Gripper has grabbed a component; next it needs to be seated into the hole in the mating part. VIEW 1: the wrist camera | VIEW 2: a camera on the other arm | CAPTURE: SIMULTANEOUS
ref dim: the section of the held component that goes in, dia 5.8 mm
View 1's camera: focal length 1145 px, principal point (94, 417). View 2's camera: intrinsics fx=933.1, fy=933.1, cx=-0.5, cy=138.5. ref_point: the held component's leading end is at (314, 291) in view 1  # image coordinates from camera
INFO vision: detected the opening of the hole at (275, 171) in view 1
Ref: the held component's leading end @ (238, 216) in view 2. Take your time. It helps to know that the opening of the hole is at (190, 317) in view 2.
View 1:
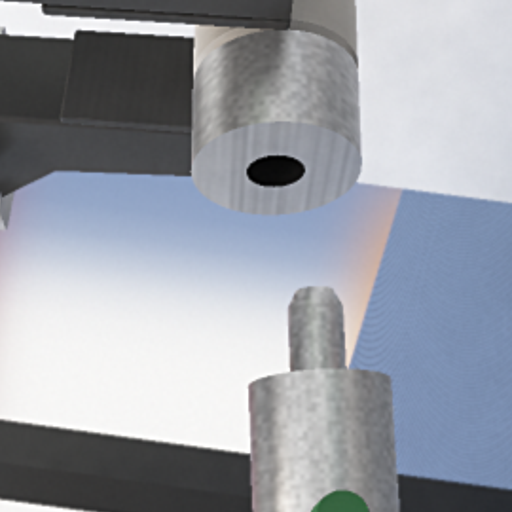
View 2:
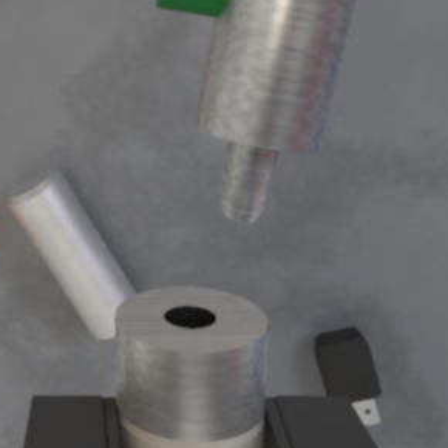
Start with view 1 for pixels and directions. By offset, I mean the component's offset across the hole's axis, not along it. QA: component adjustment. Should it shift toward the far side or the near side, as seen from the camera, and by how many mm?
Near side, 6.4 mm
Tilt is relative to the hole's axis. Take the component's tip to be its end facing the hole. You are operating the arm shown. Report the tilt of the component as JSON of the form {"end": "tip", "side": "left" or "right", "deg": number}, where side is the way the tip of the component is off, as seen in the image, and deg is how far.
{"end": "tip", "side": "left", "deg": 2}
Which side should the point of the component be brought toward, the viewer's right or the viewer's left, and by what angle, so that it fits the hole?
The viewer's right, 2°
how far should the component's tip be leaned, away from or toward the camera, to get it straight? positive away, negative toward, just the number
+11°
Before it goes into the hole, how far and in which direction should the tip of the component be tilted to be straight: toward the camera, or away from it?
11° away from the camera
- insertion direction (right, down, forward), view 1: [0.05, -0.94, 0.35]
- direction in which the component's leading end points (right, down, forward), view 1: [-0.02, -0.99, 0.17]
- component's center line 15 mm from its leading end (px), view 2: (265, 92)
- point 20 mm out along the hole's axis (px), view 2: (191, 151)
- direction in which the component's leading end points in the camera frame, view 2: [-0.15, 0.96, 0.21]
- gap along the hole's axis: 10.7 mm
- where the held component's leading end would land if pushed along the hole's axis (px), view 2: (236, 300)
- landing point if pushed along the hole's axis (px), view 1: (312, 202)
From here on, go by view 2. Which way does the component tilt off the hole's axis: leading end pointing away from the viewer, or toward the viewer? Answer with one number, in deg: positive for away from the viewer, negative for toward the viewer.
-5
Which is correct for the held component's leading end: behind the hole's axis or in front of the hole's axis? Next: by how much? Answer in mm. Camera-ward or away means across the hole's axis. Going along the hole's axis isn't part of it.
5.3 mm behind
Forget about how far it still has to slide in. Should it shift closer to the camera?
Yes
